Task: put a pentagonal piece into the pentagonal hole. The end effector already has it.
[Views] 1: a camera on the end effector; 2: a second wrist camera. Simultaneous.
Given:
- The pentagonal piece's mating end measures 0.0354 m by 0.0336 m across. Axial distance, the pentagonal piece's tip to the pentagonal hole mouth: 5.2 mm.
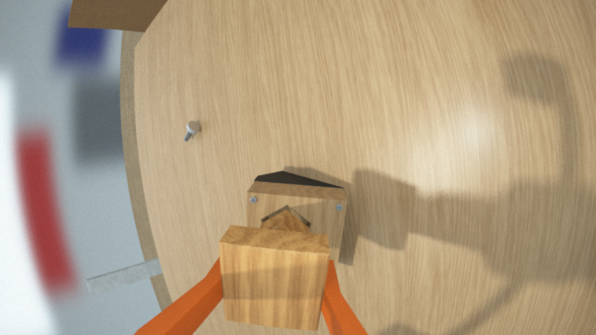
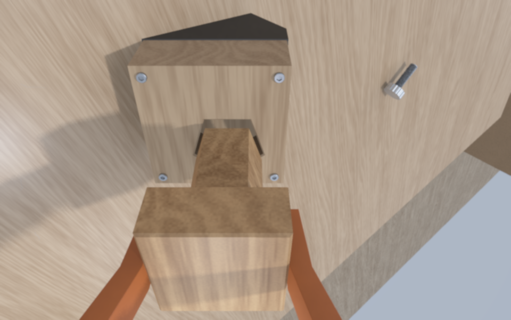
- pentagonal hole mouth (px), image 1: (285, 229)
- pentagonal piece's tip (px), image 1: (284, 232)
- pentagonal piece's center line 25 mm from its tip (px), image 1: (281, 248)
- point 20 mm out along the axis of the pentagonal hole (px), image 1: (283, 242)
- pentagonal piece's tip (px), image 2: (228, 151)
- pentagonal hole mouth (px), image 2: (228, 145)
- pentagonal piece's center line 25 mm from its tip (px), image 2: (225, 185)
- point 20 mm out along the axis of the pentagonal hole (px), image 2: (226, 170)
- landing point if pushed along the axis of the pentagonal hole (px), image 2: (228, 145)
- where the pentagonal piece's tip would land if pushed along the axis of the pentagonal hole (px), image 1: (285, 229)
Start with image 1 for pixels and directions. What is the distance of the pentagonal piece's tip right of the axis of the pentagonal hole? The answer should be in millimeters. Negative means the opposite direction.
-0.3
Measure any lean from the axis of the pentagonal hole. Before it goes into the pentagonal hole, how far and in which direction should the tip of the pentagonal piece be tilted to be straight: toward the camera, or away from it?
2° toward the camera
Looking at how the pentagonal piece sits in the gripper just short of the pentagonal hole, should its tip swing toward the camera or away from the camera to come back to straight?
Its tip should swing 2° toward the camera.
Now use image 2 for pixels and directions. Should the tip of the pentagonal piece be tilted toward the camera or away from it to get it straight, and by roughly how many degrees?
Away from the camera, 2°
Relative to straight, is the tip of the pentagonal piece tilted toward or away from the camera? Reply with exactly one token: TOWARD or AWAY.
TOWARD
